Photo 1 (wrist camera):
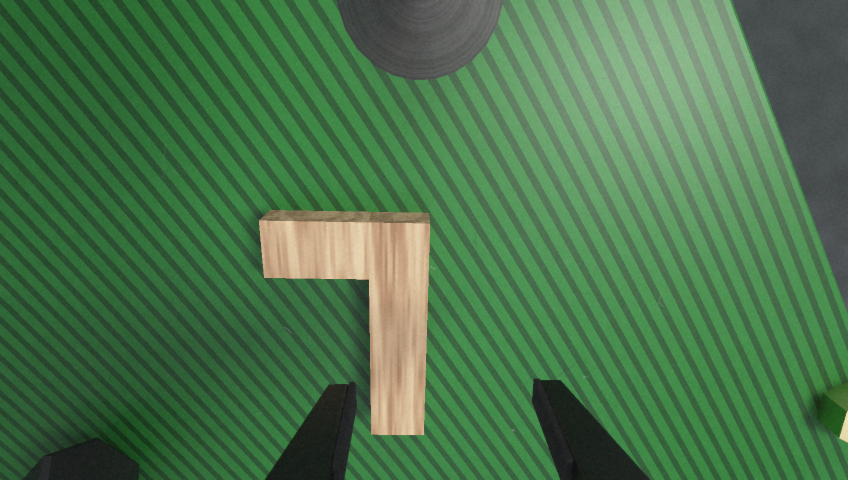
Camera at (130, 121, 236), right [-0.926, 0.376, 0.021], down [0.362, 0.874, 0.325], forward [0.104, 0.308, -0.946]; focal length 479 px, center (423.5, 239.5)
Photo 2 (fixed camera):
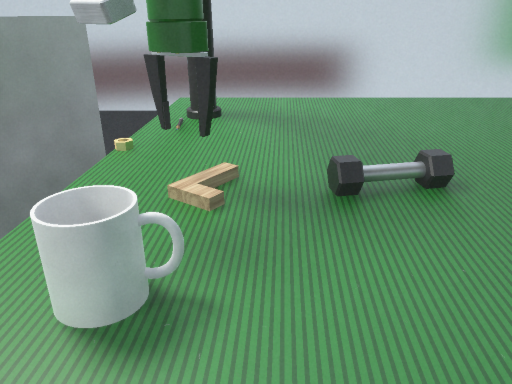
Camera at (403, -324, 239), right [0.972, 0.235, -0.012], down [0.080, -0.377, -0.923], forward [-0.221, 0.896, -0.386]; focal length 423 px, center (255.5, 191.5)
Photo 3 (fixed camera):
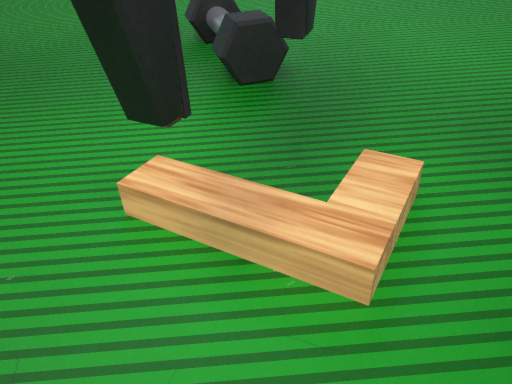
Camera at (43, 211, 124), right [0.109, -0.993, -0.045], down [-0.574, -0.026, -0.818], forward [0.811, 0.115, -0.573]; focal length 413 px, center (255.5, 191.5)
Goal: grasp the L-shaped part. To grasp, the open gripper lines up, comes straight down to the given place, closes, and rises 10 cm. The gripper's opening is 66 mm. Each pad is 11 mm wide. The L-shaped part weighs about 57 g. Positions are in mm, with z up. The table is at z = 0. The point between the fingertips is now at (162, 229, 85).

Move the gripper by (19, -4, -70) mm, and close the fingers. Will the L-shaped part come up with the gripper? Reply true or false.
true
